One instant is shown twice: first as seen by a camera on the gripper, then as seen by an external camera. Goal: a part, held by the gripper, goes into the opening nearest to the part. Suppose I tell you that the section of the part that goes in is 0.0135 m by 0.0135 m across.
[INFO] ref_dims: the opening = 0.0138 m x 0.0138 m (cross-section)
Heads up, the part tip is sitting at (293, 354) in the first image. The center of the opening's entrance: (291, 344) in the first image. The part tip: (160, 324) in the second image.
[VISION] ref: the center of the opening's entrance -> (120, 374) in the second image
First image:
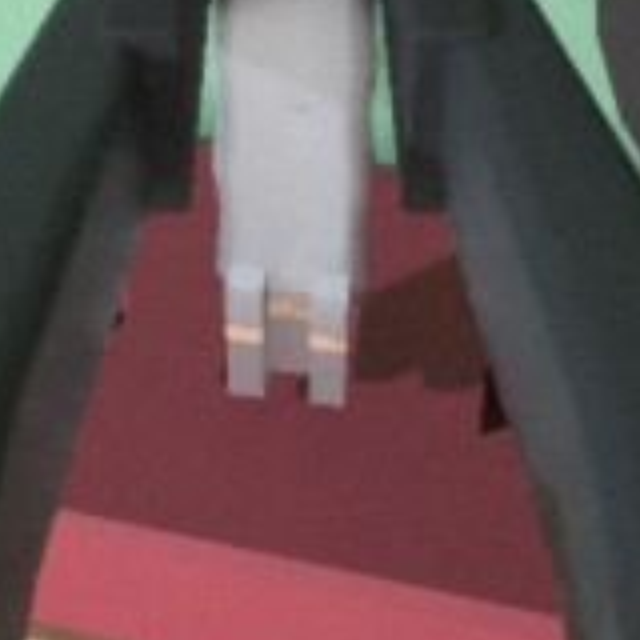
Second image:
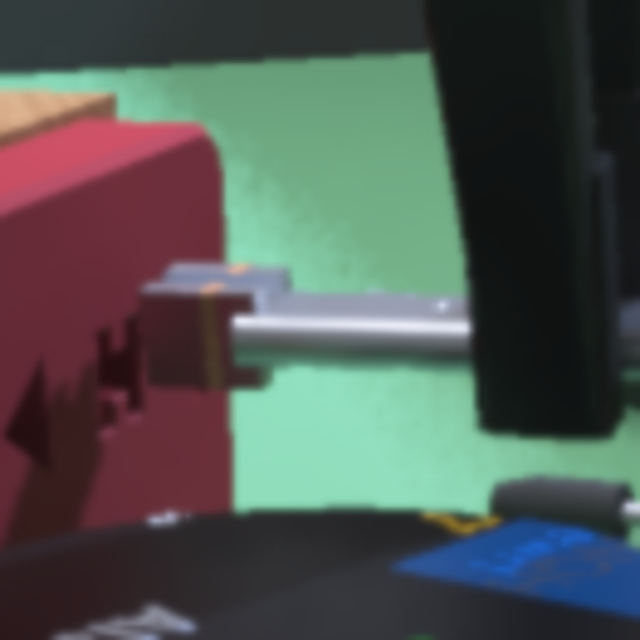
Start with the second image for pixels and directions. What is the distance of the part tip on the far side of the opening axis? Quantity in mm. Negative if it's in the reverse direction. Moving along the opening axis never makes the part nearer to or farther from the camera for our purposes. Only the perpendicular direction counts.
-3.6

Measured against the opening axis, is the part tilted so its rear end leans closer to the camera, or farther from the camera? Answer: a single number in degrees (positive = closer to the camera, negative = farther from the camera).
1

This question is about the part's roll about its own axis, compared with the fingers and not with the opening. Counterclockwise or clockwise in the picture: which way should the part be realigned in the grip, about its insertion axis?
counterclockwise

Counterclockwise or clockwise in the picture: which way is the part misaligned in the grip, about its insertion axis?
clockwise

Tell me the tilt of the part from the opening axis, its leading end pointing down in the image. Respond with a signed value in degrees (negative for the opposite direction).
1

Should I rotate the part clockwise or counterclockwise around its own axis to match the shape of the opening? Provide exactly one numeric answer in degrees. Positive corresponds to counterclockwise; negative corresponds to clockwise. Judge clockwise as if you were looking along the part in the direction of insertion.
-6
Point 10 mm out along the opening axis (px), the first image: (291, 287)
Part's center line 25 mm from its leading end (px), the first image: (294, 199)
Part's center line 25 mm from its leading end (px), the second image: (326, 329)
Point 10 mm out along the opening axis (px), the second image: (185, 377)
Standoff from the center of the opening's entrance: 7.3 mm
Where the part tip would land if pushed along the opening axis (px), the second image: (112, 322)
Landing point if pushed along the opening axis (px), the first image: (293, 396)
